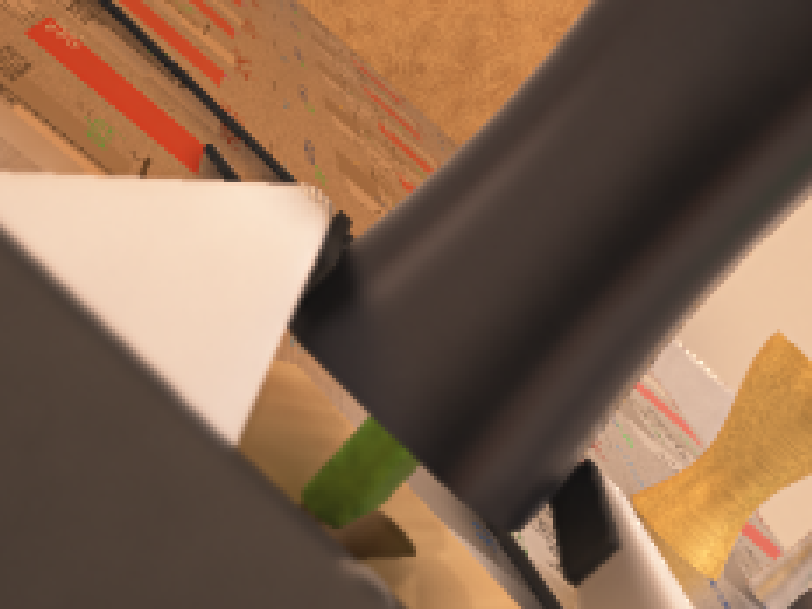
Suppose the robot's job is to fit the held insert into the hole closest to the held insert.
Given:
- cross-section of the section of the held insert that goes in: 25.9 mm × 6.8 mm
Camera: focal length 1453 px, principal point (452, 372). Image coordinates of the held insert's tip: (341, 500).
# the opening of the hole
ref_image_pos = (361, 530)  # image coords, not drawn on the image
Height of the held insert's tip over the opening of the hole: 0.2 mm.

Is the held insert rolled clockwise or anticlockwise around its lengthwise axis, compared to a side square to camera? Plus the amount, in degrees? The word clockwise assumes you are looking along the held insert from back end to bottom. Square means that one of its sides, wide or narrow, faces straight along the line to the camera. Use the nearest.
Clockwise, 7°

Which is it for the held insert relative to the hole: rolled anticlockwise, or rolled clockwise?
Anticlockwise

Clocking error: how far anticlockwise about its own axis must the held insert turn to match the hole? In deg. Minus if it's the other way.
-12

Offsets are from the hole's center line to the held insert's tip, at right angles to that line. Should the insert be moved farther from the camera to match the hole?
No

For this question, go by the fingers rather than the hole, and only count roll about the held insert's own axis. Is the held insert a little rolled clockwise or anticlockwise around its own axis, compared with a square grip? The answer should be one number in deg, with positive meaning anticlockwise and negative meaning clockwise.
-17
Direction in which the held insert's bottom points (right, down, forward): [-0.67, 0.72, 0.17]
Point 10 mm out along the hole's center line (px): (413, 474)
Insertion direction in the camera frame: [-0.67, 0.72, 0.17]
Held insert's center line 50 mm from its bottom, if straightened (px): (609, 211)
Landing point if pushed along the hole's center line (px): (340, 501)
